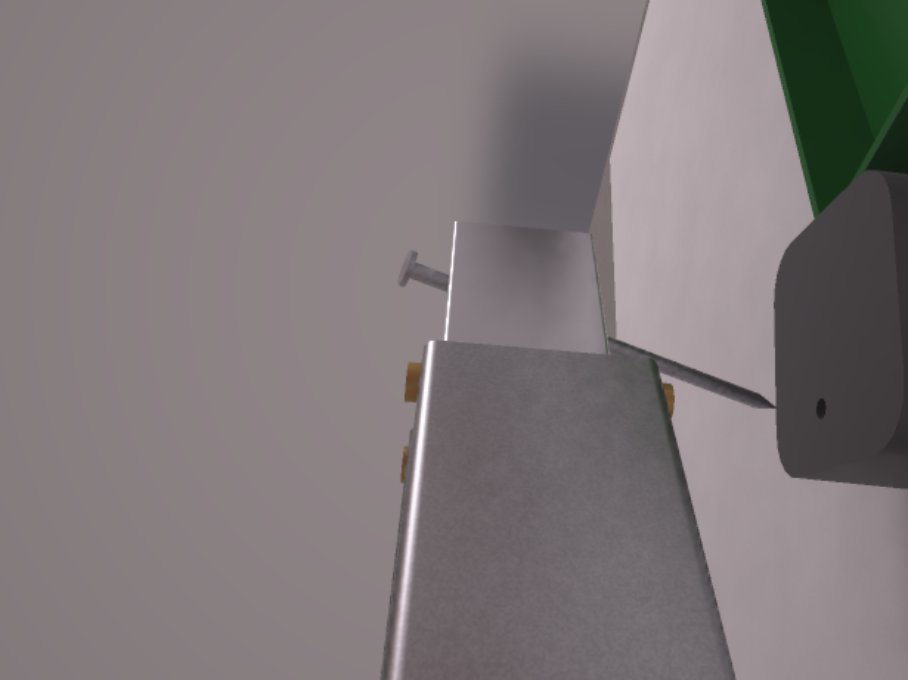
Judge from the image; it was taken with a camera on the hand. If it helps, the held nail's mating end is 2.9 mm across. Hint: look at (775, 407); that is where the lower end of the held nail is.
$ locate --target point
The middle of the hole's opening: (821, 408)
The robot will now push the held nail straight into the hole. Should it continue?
No. Swing the held nail's back end 13° down in the image and 15° farther from the camera, pivoting on its leading end. Move the held nail 0.8 mm up in the image and 2.4 mm farther from the camera. Then slide it straight in.
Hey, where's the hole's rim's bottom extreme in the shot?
(820, 419)
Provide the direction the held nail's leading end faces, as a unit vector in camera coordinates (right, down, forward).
[0.90, 0.35, 0.27]
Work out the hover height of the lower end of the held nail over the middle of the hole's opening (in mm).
9.9 mm
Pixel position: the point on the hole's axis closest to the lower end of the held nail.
(770, 403)
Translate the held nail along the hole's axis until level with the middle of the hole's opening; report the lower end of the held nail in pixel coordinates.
(826, 413)
